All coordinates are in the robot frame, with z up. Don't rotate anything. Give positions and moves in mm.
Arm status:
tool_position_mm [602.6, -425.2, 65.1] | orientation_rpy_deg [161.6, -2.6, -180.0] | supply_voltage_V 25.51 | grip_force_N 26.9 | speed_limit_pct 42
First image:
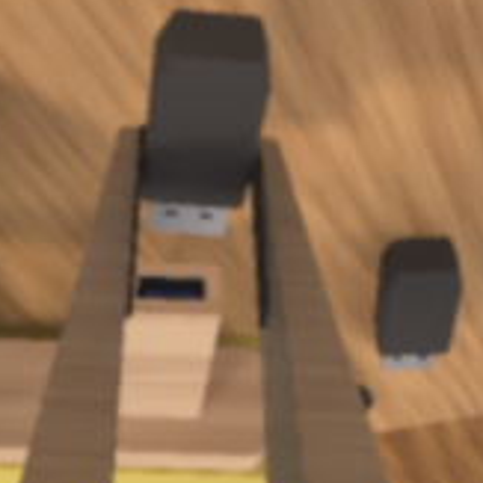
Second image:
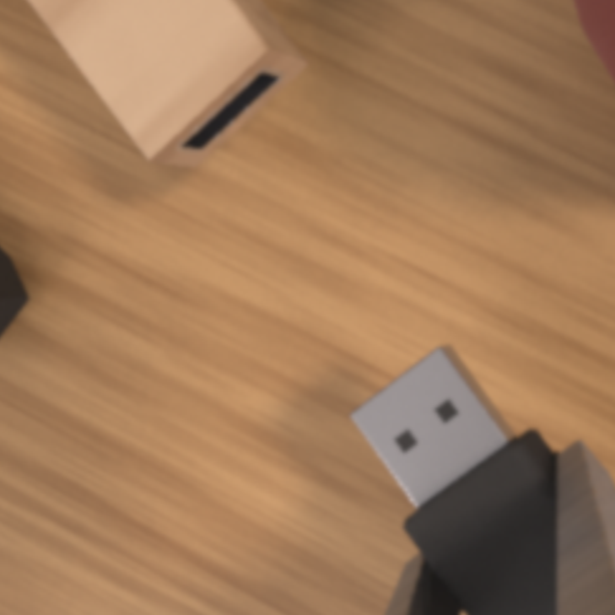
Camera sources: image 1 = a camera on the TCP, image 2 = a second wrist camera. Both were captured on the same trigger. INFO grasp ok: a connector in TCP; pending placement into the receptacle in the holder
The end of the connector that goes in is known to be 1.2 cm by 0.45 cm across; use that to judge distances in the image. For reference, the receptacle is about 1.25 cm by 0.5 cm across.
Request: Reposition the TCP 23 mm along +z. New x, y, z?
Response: [602.6, -425.2, 88.1]
